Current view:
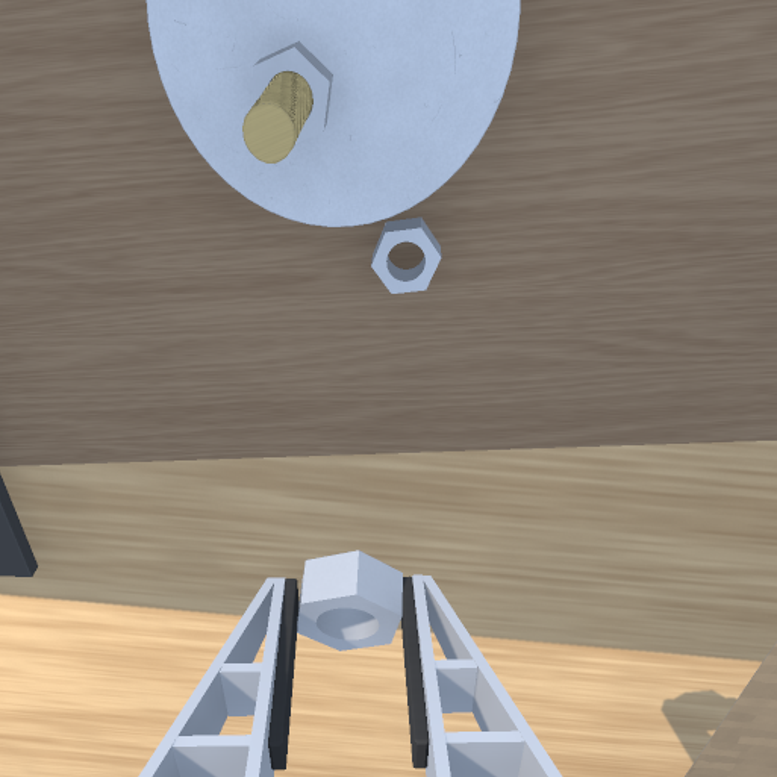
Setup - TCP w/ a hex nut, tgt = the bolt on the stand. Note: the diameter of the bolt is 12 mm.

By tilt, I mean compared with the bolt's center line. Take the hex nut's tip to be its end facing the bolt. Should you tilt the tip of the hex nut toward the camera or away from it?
away

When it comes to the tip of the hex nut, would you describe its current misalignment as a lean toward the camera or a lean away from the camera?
Toward

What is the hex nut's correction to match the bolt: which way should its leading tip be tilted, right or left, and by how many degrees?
Right, 4 degrees

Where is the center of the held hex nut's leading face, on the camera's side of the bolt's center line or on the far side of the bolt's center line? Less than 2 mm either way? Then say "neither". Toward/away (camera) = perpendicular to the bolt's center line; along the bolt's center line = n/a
Far side

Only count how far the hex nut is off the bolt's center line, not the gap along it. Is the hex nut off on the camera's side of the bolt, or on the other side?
the other side
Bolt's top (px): (268, 134)
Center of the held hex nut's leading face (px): (350, 580)
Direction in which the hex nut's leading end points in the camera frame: [0.06, -0.83, 0.55]
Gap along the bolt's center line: 75.6 mm
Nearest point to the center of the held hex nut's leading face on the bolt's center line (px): (191, 262)
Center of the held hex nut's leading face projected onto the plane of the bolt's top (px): (369, 393)
